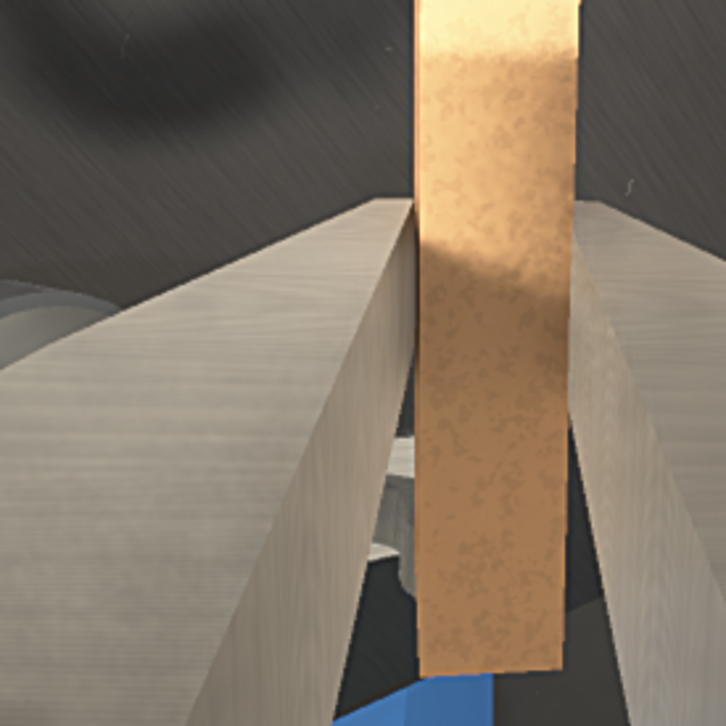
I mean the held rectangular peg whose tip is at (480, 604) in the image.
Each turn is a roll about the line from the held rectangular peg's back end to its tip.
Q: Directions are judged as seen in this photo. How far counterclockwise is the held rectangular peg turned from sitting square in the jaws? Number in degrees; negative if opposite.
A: +6

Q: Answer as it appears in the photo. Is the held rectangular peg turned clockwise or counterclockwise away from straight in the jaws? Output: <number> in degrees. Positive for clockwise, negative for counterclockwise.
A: -6

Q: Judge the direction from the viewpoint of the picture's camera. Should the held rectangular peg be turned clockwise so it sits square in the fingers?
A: yes

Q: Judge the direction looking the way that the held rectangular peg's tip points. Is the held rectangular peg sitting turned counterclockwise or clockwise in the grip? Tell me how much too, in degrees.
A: 6° counterclockwise
